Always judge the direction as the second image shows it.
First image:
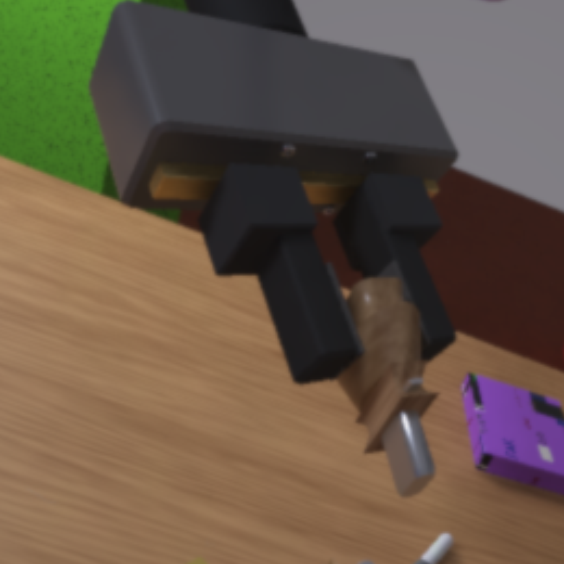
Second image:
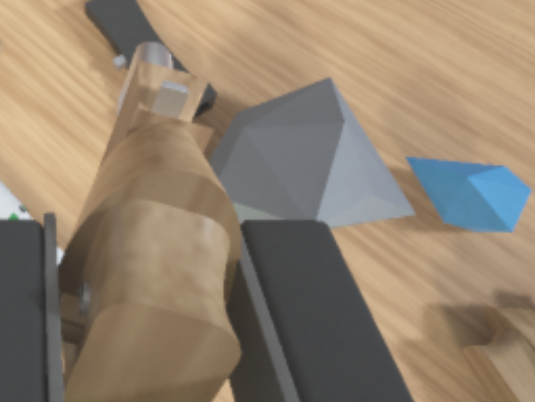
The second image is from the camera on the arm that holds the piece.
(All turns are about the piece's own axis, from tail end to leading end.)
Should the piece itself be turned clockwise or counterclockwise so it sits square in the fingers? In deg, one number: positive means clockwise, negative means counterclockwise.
-12
